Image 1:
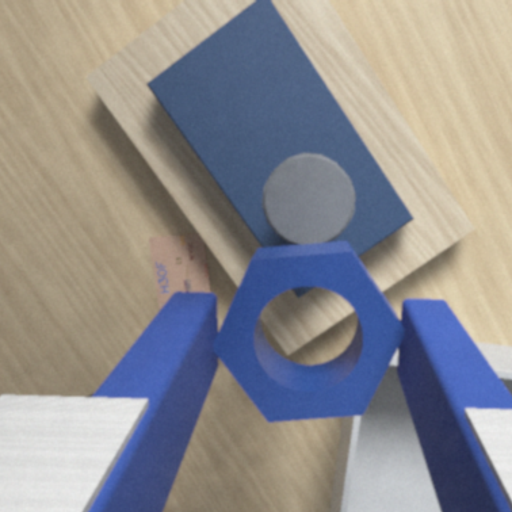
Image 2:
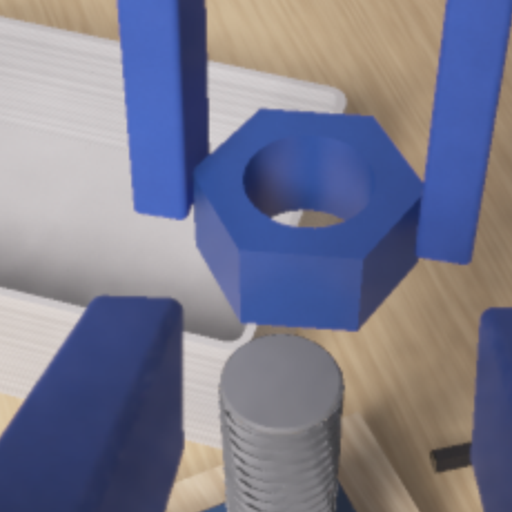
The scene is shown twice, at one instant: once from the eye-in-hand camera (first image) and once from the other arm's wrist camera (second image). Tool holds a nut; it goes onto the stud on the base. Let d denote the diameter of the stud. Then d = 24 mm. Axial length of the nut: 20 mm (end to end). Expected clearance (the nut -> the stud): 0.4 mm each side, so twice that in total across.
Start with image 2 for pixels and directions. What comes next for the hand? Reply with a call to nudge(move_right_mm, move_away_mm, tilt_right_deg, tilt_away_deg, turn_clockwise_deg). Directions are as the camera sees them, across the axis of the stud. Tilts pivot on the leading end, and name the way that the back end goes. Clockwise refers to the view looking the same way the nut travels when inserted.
nudge(-4.7, -29.2, 0, -2, 0)
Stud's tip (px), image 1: (308, 201)
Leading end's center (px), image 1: (309, 318)
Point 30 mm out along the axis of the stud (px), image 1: (308, 205)
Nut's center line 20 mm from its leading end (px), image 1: (308, 339)
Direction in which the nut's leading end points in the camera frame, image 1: [0.00, -0.24, 0.97]
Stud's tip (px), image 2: (281, 380)
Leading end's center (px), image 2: (307, 254)
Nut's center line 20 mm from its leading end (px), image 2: (309, 181)
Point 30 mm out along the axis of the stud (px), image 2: (281, 275)
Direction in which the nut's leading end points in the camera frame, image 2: [-0.04, 0.63, 0.78]
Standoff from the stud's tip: 2.2 mm
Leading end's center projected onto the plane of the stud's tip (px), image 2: (306, 262)
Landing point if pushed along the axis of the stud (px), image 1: (309, 316)
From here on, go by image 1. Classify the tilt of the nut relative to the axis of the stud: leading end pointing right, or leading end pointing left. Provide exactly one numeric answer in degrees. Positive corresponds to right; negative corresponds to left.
0
